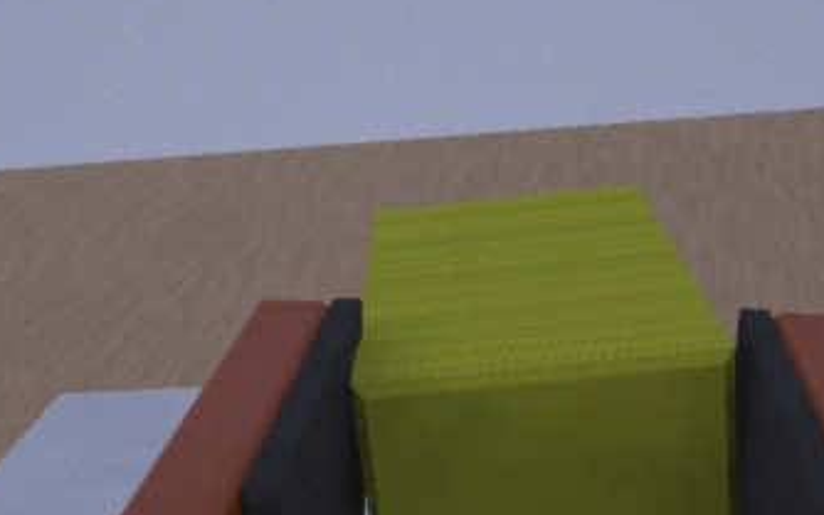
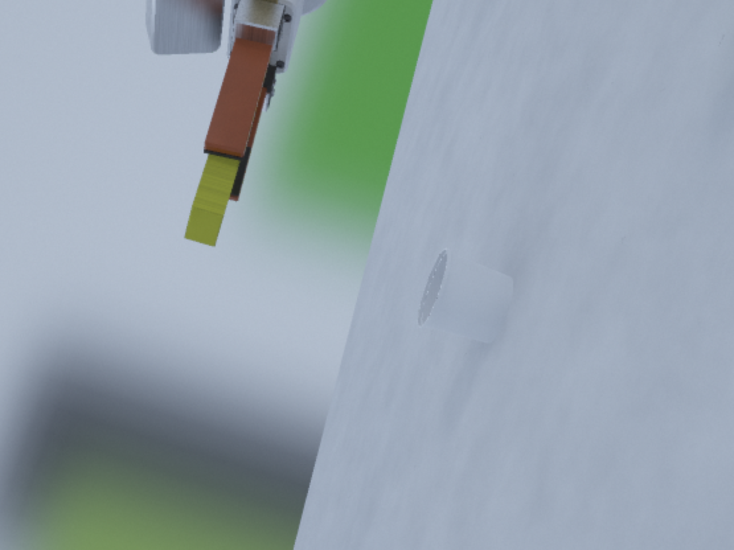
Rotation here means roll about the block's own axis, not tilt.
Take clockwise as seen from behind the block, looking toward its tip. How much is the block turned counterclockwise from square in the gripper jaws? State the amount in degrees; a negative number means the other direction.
+6
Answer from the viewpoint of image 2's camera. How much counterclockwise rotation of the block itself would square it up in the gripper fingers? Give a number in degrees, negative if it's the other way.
+6
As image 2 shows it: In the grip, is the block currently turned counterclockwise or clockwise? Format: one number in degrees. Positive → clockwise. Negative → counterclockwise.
+6
